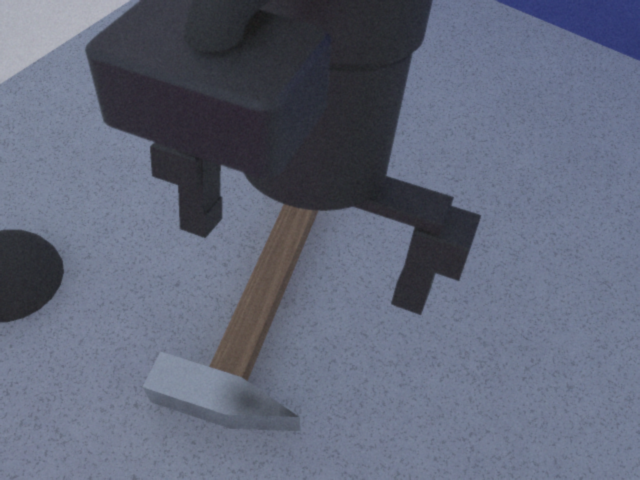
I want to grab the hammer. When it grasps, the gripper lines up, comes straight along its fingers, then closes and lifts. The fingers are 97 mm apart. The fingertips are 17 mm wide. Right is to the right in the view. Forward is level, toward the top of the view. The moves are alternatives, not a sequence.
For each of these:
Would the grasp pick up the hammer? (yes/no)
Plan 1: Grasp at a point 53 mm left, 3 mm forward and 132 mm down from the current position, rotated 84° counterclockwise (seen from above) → no
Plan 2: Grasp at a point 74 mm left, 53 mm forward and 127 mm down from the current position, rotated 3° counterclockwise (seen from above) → no
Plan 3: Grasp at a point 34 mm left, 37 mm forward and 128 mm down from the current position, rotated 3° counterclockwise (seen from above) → yes
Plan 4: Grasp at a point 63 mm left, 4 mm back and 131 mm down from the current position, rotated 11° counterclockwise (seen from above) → yes
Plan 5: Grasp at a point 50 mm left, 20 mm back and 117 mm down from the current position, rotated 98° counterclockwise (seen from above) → yes
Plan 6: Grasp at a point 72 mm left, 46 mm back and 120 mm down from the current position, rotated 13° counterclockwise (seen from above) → no
